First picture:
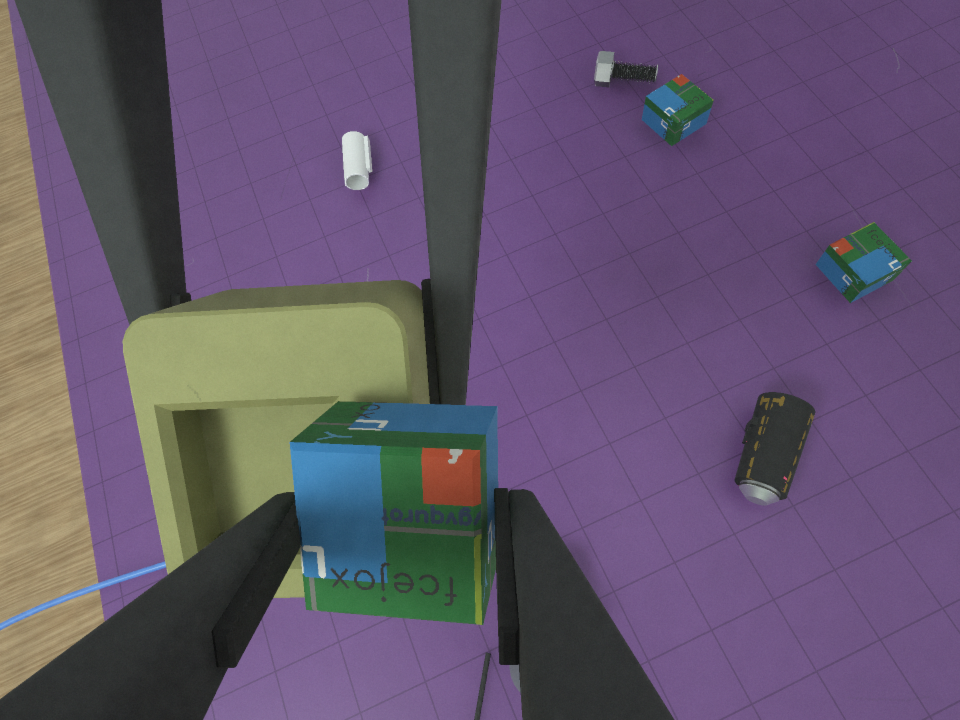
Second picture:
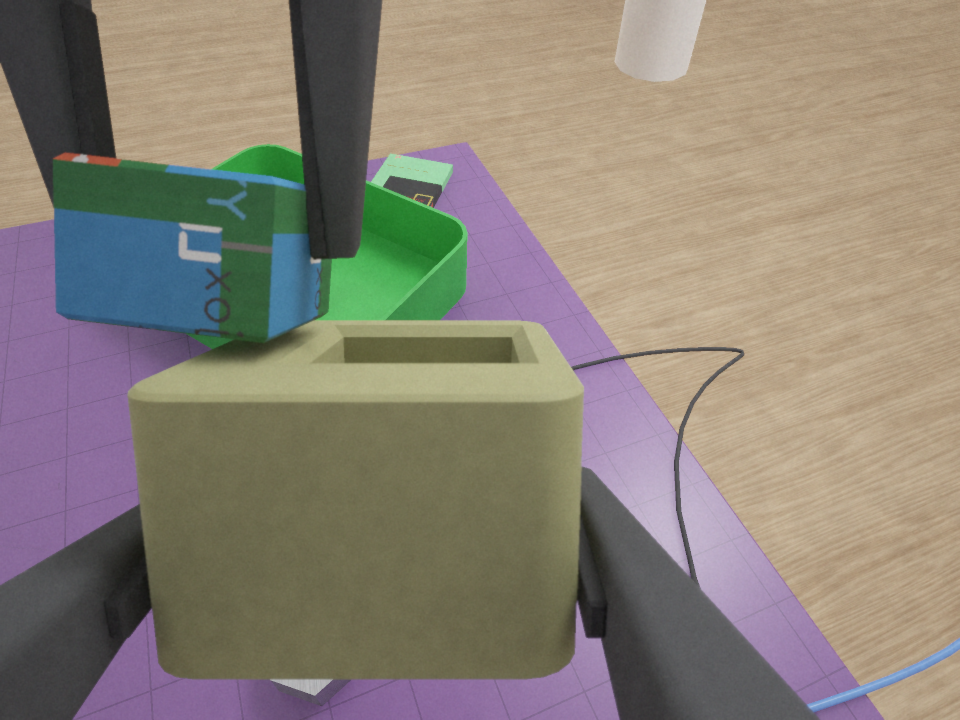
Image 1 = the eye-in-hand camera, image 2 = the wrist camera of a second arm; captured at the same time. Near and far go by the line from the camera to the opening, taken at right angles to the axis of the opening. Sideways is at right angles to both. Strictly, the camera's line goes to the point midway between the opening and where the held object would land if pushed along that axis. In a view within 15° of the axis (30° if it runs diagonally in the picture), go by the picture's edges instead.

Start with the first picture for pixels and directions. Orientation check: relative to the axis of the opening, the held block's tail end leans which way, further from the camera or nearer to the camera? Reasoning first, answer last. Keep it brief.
Leading end at (420, 476)
20 mm back along its center line: (388, 533)
If it were straight, that would be at (403, 533)
The difference has a component of 7.9 px further from the camera
At about 6.06 px/mm, that's 7.9 / 6.06 = 1.3 mm
Its tail end leans asin(1.3 / 20) = 4° that way, so its leading end points nearer to the camera
Answer: Further
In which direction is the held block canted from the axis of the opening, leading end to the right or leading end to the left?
Right
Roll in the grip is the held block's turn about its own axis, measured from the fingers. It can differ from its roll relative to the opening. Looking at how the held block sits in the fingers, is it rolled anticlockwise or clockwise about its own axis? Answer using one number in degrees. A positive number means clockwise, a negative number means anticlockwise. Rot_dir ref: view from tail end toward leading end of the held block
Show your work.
Across its leading end, its midline runs from (350, 473) to (493, 480)
Square in the fingers, that would run from (350, 473) to (493, 480)
So it's rolled about 0°
Answer: 0
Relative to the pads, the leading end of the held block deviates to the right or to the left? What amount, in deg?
Right, 8°
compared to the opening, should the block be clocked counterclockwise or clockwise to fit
counterclockwise
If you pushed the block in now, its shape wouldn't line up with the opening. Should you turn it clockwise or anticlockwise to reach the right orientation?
Turn it anticlockwise.
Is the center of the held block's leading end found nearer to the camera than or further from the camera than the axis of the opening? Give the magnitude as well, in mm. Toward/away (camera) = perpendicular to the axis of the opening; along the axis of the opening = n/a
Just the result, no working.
Nearer, 20.3 mm
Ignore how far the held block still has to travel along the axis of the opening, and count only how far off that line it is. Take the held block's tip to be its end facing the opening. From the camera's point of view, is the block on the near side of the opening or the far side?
The near side.
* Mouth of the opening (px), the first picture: (259, 487)
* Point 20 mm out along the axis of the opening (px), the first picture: (212, 542)
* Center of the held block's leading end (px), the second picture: (211, 318)
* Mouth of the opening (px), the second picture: (419, 340)
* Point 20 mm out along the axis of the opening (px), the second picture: (416, 211)
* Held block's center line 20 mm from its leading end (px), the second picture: (215, 183)
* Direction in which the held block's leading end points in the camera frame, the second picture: [-0.11, 0.97, 0.20]
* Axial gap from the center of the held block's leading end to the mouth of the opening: 4.0 mm
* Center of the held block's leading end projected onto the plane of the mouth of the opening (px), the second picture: (213, 343)
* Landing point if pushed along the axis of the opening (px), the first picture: (423, 467)
